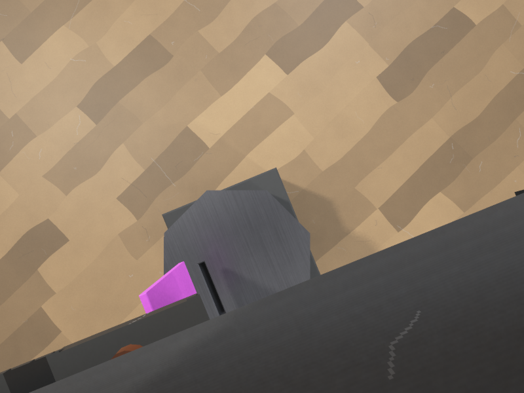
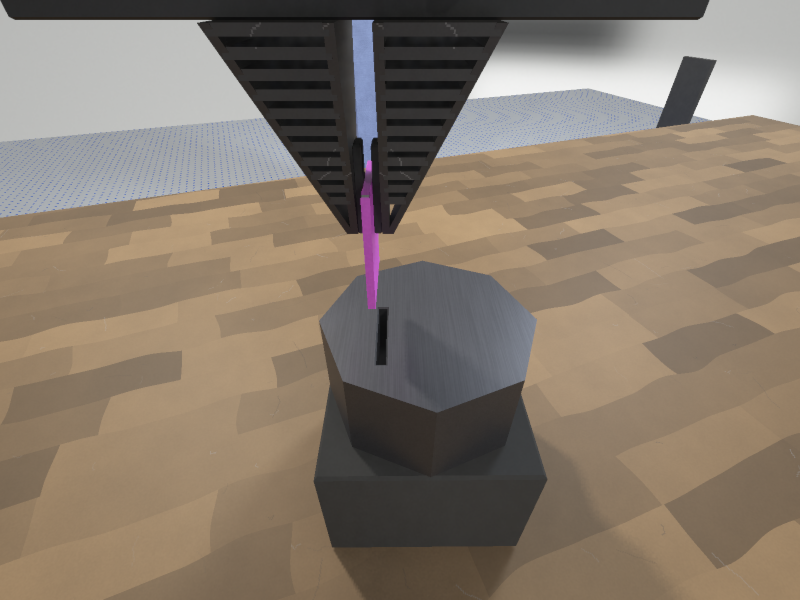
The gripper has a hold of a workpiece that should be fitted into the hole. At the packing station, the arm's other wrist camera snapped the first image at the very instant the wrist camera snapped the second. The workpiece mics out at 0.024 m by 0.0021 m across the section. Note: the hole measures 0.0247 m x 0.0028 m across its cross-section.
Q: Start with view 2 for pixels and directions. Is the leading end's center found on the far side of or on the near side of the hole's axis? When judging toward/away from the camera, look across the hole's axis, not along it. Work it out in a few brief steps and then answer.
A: View 2: leading end at [374, 283], hole at [382, 333]
View 1: leading end at [193, 291], hole at [211, 289]
Let g be the gap along the axis, d the offset away from view 2's camera, and s the offset to the right in view 2
s ≈ -1.7 mm
In view 2 it looks 15.0 mm out along the axis: 0.73 g + 0.69 d + 0.01 s = 15.0
In view 1 it looks 3.8 mm out along the axis: 0.38 g - 0.54 d - 0.75 s = 3.8
Solving: g = 15.0 mm, d = 5.9 mm
Final answer: Far side

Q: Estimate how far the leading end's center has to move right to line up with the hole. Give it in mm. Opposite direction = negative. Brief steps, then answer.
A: Leading end at [374, 283], hole at [382, 333]
Gap along the axis ≈ 15.0 mm
Pushed straight in, it lands at [376, 321]
Its miss has a component of 5.5 px left
Scale that way ≈ 3.2 px/mm
Offset = 5.5 / 3.2 = 1.7 mm
Final answer: 1.7
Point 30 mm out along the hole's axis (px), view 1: [193, 322]
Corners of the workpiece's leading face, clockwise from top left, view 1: [178, 263], [184, 261], [207, 319], [202, 321]
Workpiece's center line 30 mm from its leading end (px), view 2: [368, 184]
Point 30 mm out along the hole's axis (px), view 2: [378, 249]
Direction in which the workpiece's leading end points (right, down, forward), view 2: [0.00, 0.78, 0.62]
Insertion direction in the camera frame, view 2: [0.00, 0.78, 0.62]
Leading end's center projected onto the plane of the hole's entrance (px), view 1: [202, 278]
